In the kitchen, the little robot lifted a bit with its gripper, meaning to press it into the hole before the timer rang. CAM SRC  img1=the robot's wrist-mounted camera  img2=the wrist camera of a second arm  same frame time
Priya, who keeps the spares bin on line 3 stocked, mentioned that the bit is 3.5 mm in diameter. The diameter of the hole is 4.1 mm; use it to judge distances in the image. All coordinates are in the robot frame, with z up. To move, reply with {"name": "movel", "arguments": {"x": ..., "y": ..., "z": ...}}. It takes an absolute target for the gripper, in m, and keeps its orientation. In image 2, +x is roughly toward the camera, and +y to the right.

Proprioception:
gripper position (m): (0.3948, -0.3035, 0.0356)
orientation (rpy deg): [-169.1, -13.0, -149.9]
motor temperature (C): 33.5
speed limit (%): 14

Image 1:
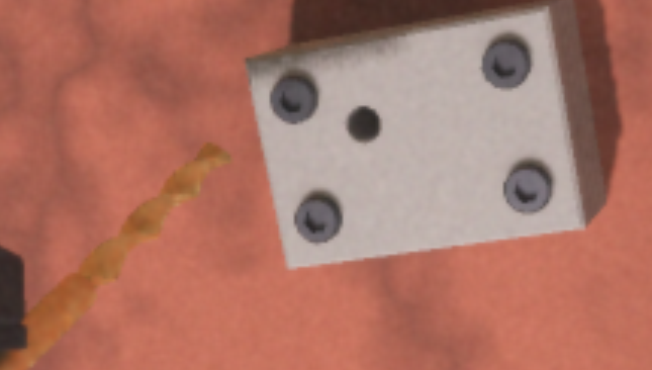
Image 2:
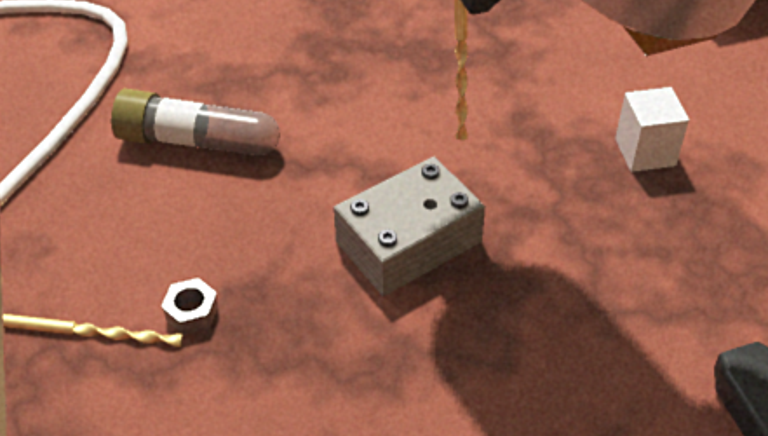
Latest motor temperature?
33.5 C

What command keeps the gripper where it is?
{"name": "movel", "arguments": {"x": 0.3948, "y": -0.3035, "z": 0.0356}}

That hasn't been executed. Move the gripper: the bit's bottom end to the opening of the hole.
{"name": "movel", "arguments": {"x": 0.3986, "y": -0.3115, "z": 0.0126}}
